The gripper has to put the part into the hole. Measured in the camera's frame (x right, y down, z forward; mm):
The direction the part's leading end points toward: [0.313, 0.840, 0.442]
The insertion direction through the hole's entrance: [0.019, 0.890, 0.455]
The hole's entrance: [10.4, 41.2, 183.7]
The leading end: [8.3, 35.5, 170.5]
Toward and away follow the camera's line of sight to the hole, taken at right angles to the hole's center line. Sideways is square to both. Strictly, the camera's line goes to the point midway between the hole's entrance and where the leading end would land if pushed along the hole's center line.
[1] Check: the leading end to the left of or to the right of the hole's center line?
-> left

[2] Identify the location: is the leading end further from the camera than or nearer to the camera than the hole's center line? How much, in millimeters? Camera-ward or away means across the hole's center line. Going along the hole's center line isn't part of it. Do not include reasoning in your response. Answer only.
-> nearer, 9.2 mm

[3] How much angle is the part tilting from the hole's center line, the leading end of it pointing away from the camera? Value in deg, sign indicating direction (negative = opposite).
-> 2

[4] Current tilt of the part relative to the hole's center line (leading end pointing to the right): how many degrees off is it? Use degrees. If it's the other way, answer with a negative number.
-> 17
